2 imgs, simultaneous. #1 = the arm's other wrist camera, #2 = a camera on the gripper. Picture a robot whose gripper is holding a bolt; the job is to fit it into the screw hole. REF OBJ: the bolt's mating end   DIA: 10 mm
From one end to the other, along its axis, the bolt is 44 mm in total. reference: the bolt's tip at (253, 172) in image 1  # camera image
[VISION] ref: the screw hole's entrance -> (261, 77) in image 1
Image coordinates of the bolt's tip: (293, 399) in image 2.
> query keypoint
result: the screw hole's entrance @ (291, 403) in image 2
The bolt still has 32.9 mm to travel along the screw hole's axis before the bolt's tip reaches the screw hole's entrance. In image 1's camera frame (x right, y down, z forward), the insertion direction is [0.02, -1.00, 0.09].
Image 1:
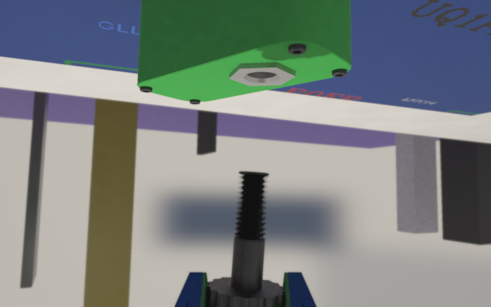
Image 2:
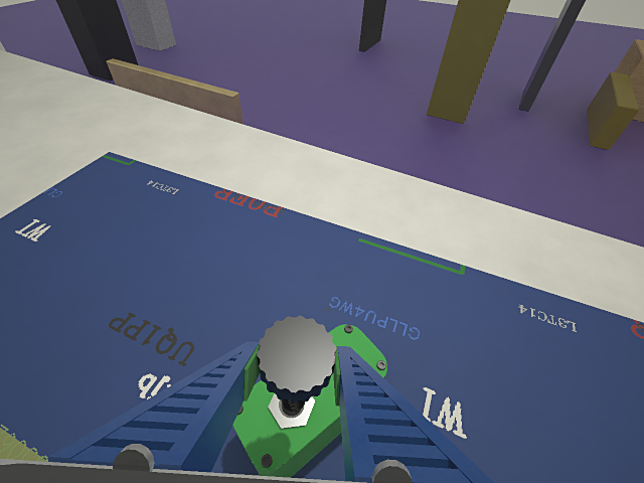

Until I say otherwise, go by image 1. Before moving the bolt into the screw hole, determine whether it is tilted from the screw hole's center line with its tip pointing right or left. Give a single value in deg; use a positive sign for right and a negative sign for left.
3
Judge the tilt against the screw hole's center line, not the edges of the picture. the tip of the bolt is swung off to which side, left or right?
right
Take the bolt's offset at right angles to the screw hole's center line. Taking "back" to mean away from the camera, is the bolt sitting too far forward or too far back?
too far forward
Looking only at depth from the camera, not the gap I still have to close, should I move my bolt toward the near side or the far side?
Toward the far side.
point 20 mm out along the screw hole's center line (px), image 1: (260, 135)
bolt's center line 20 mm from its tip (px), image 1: (249, 237)
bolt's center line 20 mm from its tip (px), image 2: (294, 380)
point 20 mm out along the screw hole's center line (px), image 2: (290, 389)
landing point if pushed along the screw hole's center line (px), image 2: (295, 422)
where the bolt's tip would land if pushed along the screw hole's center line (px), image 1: (255, 69)
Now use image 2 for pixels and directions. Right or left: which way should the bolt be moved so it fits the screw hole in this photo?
left
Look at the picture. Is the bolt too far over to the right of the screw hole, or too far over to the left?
right
